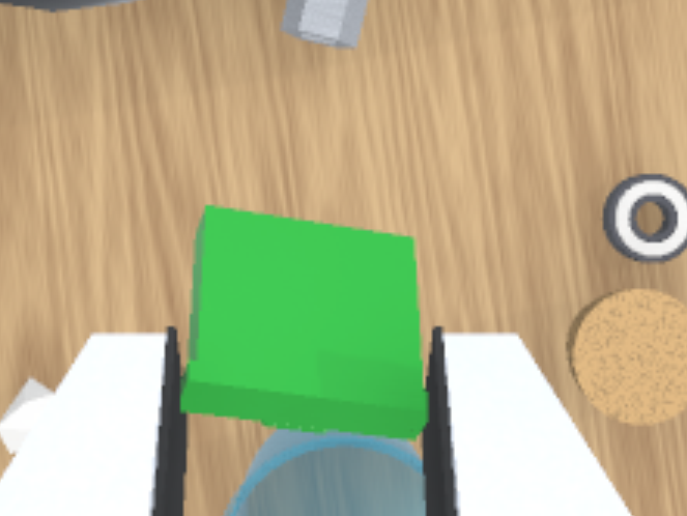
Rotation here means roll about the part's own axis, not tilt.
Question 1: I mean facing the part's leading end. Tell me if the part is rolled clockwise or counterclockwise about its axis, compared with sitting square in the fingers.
Counterclockwise

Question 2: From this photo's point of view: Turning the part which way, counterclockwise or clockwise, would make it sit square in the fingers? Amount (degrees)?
15 degrees counterclockwise
